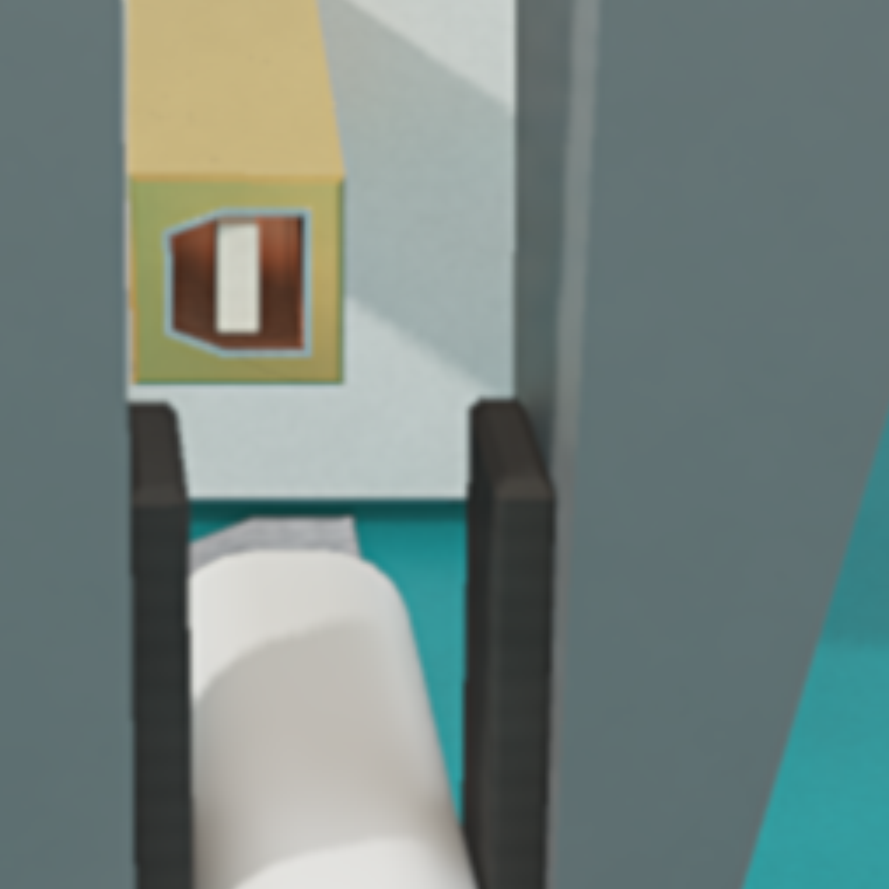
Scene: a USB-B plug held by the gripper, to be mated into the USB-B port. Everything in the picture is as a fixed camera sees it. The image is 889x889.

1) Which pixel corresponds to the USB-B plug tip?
(267, 601)
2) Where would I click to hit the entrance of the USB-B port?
(237, 283)
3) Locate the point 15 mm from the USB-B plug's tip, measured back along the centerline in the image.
(290, 739)
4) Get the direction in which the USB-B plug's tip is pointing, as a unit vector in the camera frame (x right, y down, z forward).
[-0.25, -0.39, 0.89]
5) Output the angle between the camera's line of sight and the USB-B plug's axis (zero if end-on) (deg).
23°
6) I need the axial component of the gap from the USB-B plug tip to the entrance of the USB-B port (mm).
59.3 mm
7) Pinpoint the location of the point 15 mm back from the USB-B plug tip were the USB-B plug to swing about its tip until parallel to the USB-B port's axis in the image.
(277, 740)
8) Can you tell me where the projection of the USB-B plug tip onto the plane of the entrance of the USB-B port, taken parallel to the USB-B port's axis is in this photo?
(236, 208)
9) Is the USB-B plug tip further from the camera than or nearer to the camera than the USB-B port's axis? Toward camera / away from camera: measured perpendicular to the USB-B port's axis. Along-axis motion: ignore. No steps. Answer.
nearer
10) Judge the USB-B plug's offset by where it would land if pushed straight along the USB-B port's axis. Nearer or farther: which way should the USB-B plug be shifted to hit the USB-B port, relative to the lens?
Farther
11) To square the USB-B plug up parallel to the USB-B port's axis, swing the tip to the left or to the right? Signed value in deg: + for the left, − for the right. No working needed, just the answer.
-2
